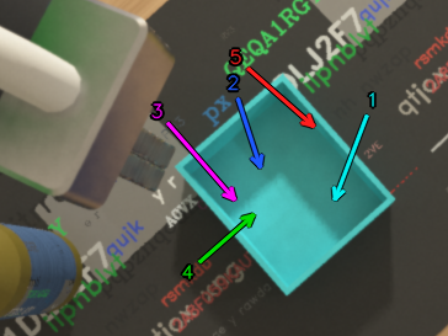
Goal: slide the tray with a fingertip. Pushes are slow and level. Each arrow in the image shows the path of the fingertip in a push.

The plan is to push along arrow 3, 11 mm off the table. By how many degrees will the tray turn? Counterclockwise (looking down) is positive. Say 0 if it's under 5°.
24
